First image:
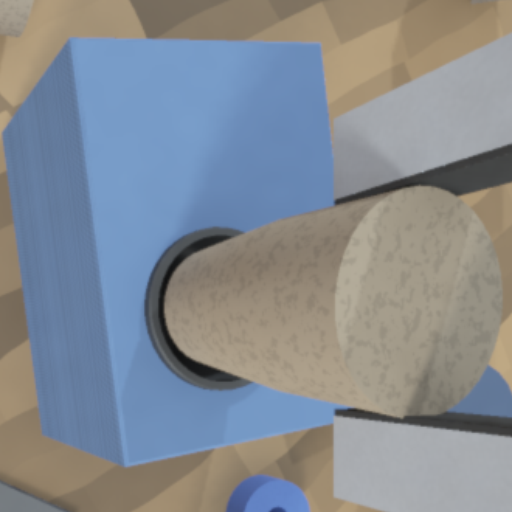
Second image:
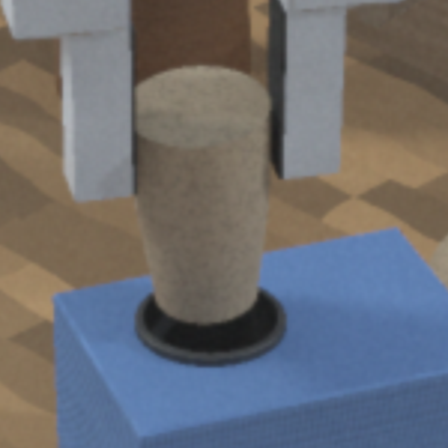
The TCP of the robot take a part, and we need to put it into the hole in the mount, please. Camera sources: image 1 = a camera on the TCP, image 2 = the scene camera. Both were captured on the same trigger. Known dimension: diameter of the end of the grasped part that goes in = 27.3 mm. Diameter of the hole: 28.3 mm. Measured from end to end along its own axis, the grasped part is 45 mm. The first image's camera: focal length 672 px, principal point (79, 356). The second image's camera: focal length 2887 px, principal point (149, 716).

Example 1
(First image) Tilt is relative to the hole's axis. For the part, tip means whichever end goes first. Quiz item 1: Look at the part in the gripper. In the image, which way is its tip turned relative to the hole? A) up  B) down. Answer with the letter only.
A
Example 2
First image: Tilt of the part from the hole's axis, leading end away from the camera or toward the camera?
toward
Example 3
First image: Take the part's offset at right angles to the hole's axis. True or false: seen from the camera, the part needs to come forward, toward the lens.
False
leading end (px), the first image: (214, 306)
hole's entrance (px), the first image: (224, 308)
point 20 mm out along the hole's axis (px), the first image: (289, 300)
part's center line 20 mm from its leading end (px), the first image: (287, 305)
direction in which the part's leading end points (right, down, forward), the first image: [-0.39, -0.06, 0.92]
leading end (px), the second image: (206, 292)
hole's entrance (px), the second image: (210, 315)
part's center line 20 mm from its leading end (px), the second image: (202, 212)
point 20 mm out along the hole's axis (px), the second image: (211, 231)
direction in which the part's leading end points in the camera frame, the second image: [0.05, 0.71, 0.70]
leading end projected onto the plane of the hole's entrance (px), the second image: (206, 305)
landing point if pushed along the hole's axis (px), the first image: (205, 307)
